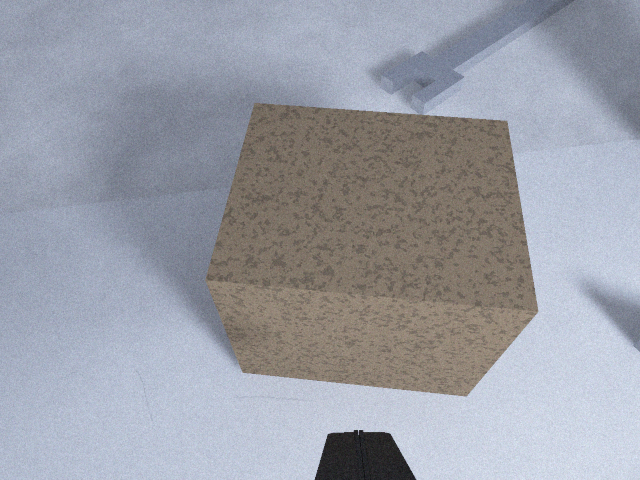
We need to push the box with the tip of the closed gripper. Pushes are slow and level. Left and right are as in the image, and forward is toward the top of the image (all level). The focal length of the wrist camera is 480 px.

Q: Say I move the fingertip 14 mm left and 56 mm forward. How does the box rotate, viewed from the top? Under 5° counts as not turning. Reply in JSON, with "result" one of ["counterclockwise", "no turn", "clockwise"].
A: {"result": "clockwise"}
